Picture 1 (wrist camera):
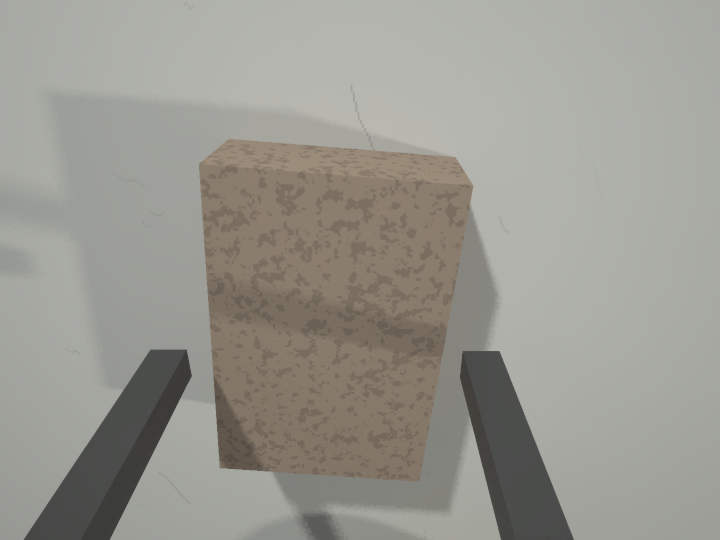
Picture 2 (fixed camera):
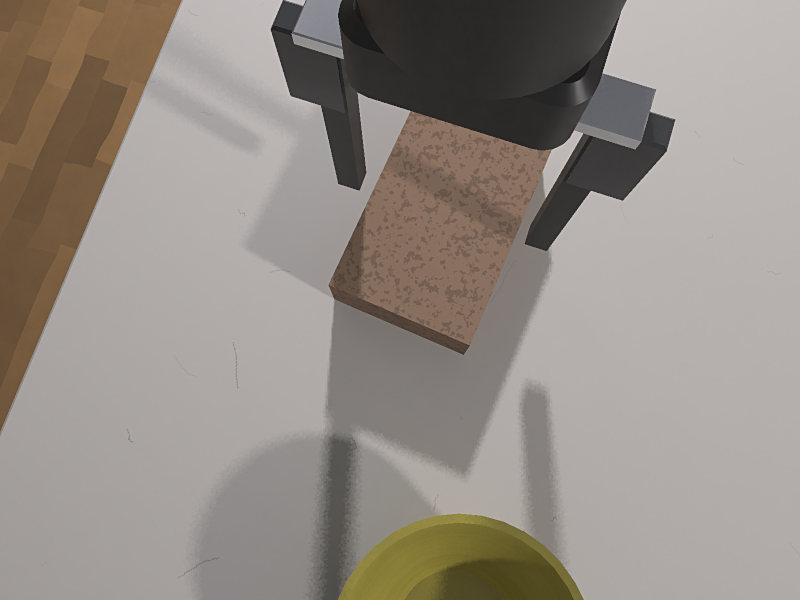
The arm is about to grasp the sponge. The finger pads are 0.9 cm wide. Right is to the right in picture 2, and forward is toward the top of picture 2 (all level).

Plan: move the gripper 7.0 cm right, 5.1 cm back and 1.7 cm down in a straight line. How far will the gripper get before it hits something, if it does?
About 3.1 cm
